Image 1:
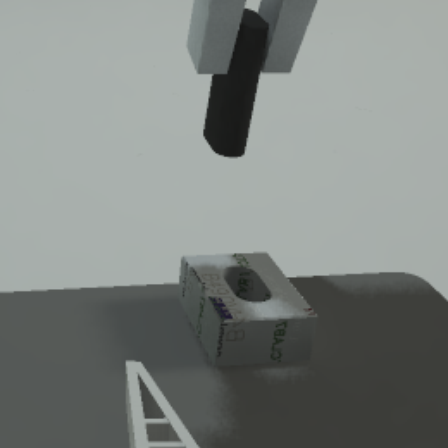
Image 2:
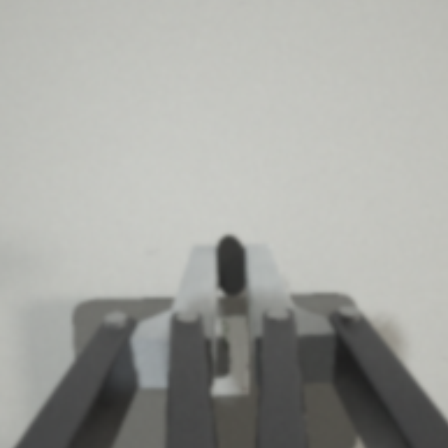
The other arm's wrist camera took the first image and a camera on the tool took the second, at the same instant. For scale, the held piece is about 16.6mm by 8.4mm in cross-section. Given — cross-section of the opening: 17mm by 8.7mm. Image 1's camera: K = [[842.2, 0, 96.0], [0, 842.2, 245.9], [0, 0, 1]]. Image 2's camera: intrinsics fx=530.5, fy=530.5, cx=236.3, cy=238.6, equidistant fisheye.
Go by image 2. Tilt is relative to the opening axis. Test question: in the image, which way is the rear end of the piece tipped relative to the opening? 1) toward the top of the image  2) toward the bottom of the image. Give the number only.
2

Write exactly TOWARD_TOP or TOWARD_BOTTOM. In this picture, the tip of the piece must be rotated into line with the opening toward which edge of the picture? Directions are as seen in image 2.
TOWARD_BOTTOM

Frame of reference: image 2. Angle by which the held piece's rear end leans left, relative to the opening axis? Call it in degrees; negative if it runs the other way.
-1.1

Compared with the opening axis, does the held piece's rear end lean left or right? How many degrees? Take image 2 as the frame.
1.1° right

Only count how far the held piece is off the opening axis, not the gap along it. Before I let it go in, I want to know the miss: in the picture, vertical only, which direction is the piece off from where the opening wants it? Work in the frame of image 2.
Up

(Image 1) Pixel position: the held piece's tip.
(223, 143)

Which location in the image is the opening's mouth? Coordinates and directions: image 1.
(246, 283)

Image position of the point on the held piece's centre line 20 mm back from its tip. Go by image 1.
(236, 69)

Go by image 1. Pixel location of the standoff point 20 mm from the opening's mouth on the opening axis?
(257, 203)

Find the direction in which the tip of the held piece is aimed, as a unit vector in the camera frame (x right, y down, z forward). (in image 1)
[-0.08, 0.84, 0.53]

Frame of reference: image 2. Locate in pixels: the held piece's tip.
(229, 258)

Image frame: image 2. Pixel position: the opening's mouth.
(219, 357)

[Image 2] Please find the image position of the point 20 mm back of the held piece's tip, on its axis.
(230, 263)

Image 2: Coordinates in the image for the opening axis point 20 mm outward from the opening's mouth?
(218, 367)

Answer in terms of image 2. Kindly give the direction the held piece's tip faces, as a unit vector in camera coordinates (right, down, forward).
[-0.04, -0.05, 1.00]

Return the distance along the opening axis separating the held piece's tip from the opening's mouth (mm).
20.0

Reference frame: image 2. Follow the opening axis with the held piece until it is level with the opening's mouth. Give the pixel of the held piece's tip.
(229, 259)

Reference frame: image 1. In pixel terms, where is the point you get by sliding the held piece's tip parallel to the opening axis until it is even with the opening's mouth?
(215, 213)

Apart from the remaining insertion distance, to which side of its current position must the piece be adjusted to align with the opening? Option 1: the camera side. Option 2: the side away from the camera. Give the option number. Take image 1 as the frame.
1

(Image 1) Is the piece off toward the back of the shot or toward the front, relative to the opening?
Toward the back
